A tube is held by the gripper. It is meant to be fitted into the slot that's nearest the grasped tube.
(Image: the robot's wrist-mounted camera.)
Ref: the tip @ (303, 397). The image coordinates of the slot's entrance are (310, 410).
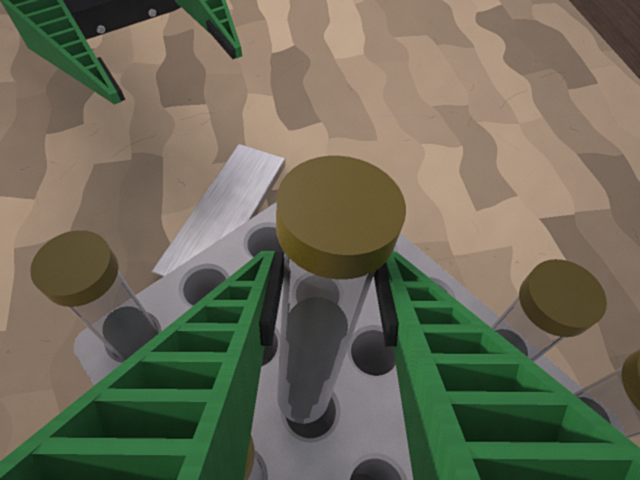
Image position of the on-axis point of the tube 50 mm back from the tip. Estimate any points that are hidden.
(311, 352)
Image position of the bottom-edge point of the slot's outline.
(310, 437)
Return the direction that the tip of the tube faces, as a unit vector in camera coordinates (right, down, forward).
[-0.09, 0.59, 0.80]
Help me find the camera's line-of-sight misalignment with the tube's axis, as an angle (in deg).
18 degrees
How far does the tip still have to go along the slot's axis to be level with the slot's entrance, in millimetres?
Unclear from nearly end-on: about 0 to 20 mm. A side view would settle it.
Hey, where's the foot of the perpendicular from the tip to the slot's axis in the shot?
(311, 403)
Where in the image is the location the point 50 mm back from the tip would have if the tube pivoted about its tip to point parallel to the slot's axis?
(303, 359)
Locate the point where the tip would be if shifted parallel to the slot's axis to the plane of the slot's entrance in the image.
(303, 403)
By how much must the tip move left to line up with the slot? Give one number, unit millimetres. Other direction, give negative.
-3.5
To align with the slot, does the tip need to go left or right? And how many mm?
Right, 3.5 mm
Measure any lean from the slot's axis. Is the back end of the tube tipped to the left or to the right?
right
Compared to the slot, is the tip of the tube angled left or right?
Left.
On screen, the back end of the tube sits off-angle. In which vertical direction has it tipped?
Up
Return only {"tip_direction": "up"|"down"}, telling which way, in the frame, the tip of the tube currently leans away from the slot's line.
{"tip_direction": "down"}
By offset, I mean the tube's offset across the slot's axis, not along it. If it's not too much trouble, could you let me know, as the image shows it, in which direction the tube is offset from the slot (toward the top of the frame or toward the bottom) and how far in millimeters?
Toward the top of the frame, 2.9 mm
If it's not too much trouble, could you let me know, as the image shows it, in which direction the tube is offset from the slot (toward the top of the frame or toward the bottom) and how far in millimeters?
Toward the top of the frame, 2.9 mm
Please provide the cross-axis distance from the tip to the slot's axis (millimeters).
4.5 mm
